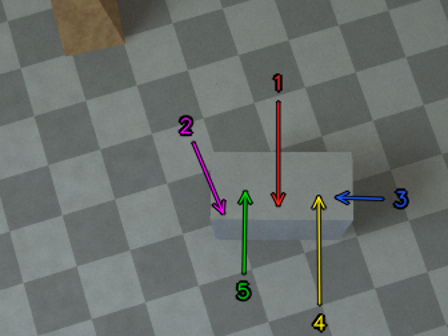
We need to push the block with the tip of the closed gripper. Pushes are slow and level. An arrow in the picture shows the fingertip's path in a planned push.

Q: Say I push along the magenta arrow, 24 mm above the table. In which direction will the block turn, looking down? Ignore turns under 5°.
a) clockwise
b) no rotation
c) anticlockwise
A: c

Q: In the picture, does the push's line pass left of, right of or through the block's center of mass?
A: Left of it

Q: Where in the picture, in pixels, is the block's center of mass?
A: (279, 199)

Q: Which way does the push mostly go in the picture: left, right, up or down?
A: down

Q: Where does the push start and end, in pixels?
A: From (193, 142) to (222, 212)
